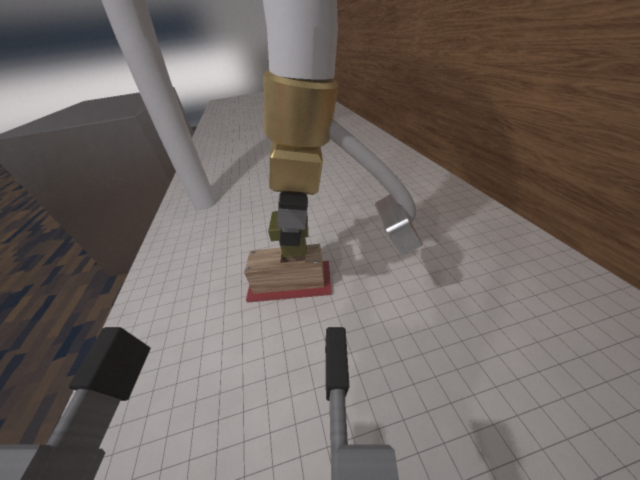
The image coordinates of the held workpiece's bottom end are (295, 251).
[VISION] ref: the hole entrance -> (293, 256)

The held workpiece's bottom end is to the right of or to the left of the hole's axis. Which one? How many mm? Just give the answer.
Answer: right, 3.7 mm
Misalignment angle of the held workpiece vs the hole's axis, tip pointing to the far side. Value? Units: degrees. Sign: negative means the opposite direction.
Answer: -4
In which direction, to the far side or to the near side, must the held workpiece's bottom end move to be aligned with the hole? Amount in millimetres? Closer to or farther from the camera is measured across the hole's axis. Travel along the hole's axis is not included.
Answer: far side, 1.7 mm
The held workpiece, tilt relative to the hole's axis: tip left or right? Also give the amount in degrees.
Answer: left, 1 degree
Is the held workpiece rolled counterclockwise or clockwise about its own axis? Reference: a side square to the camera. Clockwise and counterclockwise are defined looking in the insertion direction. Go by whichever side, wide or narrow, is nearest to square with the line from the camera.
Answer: clockwise
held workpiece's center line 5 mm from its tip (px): (294, 248)
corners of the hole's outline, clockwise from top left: (281, 253), (305, 250), (305, 260), (280, 262)
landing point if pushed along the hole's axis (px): (296, 256)
